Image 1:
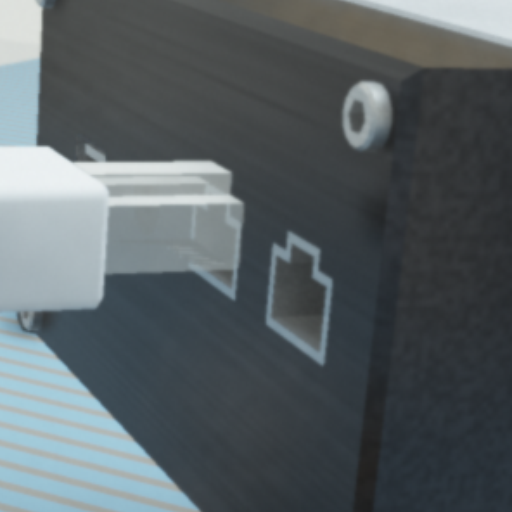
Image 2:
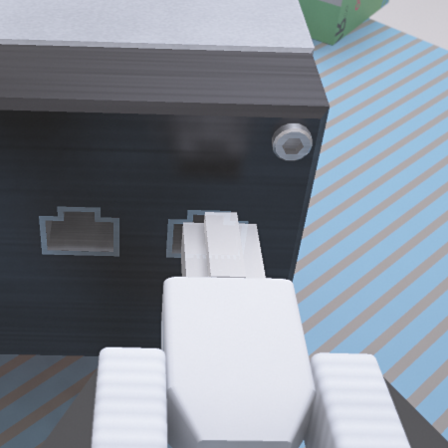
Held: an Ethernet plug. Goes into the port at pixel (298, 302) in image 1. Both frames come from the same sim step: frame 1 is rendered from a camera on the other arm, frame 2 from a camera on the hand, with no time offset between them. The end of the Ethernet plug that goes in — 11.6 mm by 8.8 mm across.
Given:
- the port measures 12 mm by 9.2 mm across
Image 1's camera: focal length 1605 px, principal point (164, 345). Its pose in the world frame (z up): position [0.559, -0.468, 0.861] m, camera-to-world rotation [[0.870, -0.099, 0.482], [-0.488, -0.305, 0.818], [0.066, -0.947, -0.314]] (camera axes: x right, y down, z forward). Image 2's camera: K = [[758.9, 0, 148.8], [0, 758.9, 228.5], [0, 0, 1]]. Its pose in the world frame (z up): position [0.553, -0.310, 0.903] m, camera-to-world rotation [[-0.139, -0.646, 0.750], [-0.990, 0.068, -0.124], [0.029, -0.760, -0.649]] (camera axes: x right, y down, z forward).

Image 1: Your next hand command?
Shift the Ethernet plug 0.86 cm down in the image and 0.32 cm away from the camera. Then guide it straight in.

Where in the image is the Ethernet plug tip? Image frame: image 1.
(218, 221)

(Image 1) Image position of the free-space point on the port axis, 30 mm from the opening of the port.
(20, 316)

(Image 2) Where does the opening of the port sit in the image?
(206, 239)

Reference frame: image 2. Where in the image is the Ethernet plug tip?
(217, 237)

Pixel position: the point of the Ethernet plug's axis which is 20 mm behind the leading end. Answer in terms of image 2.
(228, 330)

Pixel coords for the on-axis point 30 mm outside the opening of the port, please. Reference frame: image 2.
(216, 372)

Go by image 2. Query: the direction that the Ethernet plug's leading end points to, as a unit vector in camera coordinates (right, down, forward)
[0.00, -0.64, 0.77]

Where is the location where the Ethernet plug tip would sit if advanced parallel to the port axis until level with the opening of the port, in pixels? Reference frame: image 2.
(214, 199)

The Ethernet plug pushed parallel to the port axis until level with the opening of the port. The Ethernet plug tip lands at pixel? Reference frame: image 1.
(309, 218)
